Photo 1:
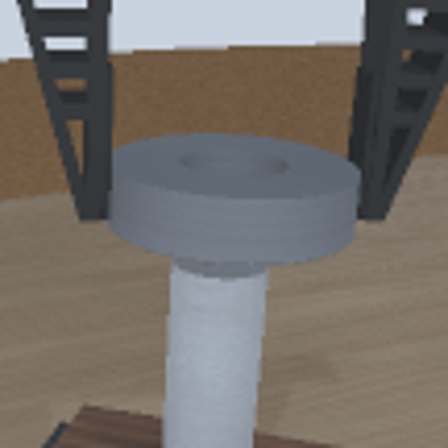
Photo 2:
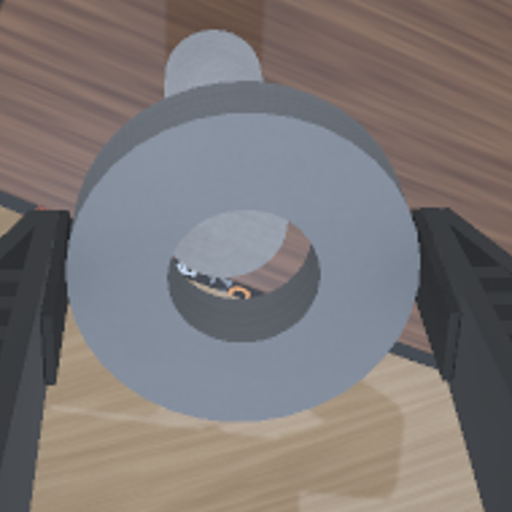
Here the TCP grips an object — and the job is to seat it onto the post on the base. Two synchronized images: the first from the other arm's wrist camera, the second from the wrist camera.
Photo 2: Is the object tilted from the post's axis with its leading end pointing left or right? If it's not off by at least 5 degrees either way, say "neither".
neither
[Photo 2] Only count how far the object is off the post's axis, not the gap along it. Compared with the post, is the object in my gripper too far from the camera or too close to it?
It's too close to the camera.
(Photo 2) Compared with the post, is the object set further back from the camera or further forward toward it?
Further forward
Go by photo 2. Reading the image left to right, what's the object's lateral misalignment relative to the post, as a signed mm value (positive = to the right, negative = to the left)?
+2 mm
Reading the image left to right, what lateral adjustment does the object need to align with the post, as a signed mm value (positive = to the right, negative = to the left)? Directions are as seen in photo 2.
-2 mm
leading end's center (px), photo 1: [230, 223]
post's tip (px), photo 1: [220, 261]
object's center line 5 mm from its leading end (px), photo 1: [233, 190]
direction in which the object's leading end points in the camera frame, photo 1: [-0.06, 0.87, 0.49]
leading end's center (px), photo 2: [240, 236]
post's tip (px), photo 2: [224, 222]
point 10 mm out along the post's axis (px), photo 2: [228, 267]
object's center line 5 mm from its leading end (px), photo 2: [242, 259]
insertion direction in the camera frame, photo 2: [0.00, -0.33, 0.94]
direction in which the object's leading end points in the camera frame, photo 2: [0.00, -0.32, 0.95]
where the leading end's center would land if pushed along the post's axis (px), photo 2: [237, 214]
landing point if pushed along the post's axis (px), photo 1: [228, 258]
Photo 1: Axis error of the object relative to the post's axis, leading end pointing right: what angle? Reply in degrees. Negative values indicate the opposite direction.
0
